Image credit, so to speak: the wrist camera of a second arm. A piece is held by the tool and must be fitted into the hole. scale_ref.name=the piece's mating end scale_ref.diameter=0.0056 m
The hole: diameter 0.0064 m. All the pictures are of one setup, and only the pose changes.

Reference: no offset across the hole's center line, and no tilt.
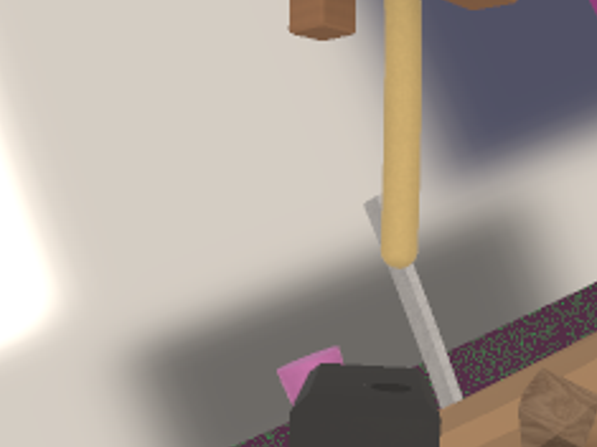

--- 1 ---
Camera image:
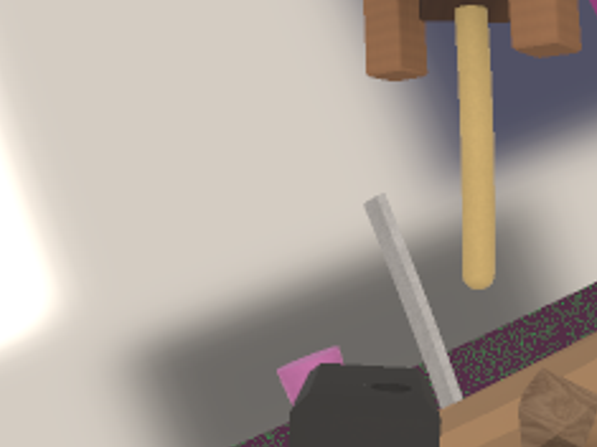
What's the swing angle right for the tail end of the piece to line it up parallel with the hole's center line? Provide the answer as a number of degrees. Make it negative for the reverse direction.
2

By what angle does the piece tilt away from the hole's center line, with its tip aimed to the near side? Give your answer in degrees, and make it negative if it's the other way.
0

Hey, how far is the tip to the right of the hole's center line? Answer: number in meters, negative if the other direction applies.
0.0129
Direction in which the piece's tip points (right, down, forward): [0.02, 0.99, 0.15]

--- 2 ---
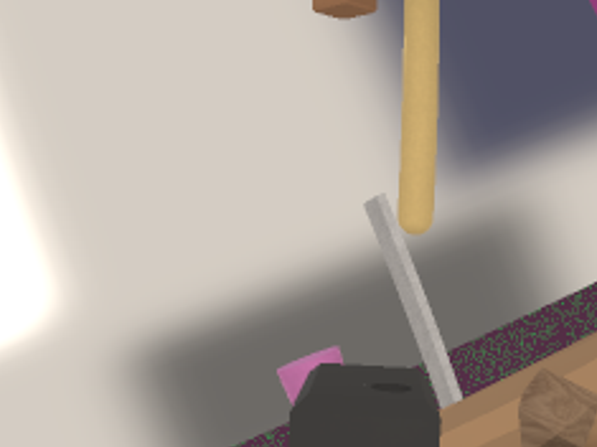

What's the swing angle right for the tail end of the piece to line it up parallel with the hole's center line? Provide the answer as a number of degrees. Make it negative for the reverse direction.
-1

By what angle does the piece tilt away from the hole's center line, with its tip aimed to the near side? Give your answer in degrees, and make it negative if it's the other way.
1

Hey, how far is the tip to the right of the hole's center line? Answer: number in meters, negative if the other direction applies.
0.0023
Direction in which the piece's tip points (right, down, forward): [-0.05, 0.99, 0.15]

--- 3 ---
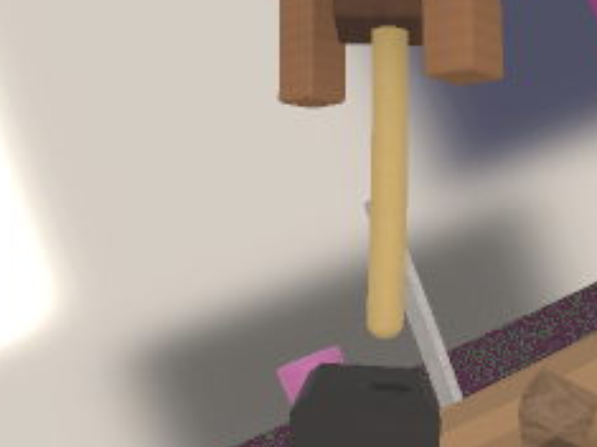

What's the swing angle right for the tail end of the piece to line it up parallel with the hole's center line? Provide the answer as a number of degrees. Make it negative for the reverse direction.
1

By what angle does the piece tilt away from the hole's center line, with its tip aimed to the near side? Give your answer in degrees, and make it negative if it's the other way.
2

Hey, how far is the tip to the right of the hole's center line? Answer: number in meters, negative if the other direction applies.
-0.0016
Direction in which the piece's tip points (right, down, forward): [-0.02, 0.99, 0.13]

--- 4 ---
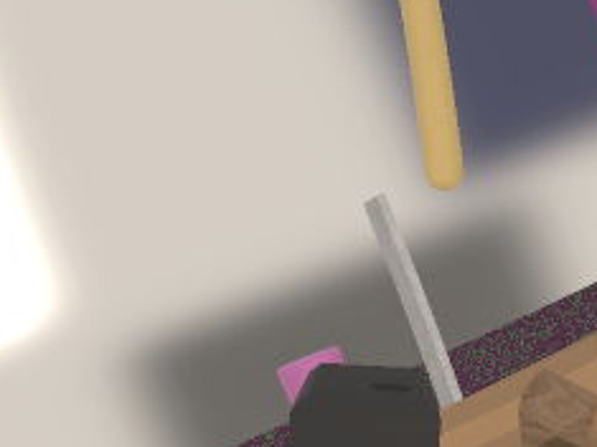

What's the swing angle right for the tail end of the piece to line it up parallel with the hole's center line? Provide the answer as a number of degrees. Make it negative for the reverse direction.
8

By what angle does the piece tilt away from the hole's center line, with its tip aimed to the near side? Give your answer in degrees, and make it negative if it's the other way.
-2

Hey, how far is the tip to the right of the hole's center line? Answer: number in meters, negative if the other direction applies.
0.0066
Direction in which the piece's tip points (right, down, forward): [0.13, 0.98, 0.16]

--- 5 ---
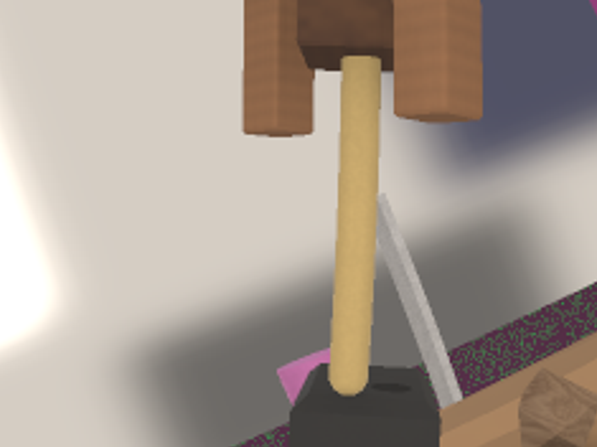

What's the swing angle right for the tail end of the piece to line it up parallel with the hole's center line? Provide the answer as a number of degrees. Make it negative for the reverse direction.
-1

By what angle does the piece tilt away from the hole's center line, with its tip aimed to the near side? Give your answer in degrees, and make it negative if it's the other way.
1

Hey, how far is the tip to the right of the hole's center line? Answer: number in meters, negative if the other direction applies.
-0.0065
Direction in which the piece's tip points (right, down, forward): [-0.03, 0.99, 0.16]

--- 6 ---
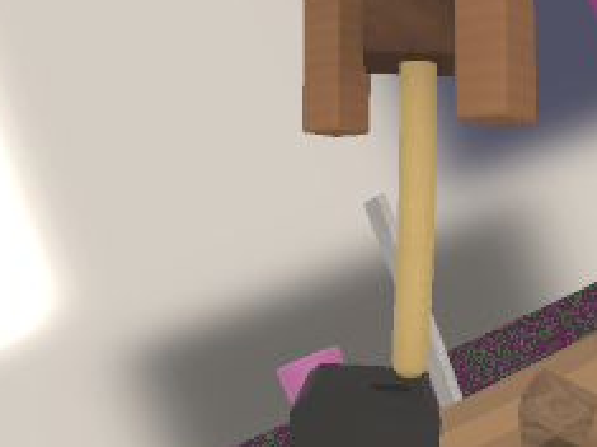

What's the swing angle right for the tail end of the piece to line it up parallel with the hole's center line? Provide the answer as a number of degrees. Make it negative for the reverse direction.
0

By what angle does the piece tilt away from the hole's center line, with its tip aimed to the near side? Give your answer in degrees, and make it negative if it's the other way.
0

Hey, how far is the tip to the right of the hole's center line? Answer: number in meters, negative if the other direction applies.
0.0025
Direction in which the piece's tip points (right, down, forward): [-0.02, 0.99, 0.16]
